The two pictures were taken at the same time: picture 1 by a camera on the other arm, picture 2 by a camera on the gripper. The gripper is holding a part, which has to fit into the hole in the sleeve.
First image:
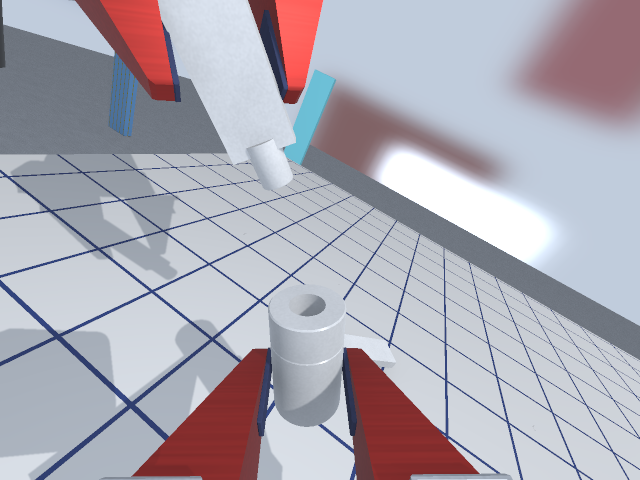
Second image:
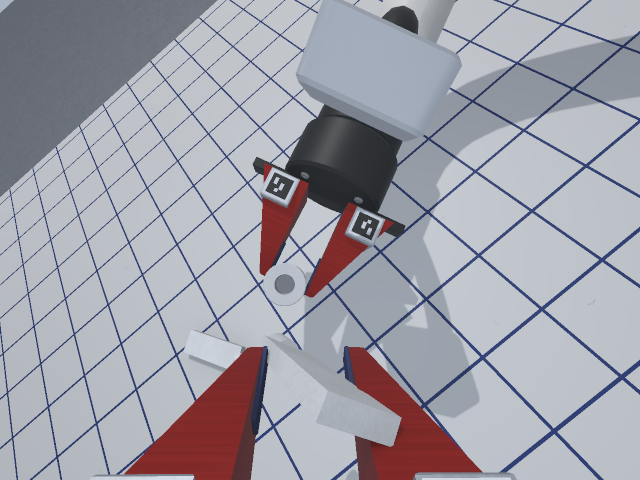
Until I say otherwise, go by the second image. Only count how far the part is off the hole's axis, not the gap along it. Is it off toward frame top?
No
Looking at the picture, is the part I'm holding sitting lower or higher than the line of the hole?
lower
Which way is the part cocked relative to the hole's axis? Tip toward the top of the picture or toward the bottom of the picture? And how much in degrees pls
down, 0.6°
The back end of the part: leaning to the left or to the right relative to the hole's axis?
right
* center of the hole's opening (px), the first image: (307, 304)
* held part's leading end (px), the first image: (278, 182)
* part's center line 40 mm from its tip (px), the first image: (212, 25)
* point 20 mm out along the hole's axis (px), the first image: (307, 239)
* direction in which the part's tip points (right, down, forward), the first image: [0.32, 0.78, 0.54]
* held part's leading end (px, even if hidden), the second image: (276, 345)
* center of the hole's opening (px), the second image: (284, 284)
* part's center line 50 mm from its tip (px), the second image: (332, 394)
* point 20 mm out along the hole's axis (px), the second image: (281, 286)
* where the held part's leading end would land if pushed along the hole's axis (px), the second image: (282, 329)
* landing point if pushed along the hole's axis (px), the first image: (281, 268)
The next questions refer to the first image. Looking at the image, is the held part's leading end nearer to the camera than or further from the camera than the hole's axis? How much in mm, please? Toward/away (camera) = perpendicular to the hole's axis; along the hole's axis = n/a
further, 21.2 mm
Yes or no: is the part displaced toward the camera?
No
